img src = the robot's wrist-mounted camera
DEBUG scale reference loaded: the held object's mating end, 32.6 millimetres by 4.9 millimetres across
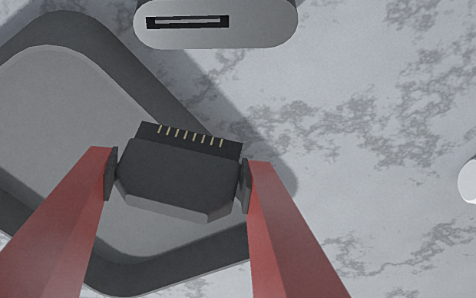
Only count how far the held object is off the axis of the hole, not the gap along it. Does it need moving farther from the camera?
No.

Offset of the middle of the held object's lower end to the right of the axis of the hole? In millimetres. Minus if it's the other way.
4.8

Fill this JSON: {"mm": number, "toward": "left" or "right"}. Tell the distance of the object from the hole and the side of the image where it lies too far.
{"mm": 4.8, "toward": "right"}

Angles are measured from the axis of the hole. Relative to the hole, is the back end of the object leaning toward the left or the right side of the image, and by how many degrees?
Toward the left side, 10.9 degrees

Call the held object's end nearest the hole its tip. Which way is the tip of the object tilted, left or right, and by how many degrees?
Right, 10.9 degrees

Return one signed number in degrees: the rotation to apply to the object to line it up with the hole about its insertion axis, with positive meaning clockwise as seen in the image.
-6.3

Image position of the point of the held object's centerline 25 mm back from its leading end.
(170, 196)

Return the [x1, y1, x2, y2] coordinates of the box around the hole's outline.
[145, 15, 229, 29]

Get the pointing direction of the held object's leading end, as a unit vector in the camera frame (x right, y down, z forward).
[0.29, -0.68, 0.67]

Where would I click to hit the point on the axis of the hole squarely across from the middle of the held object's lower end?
(176, 126)

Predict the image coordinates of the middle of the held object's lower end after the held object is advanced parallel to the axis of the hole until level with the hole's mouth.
(198, 30)
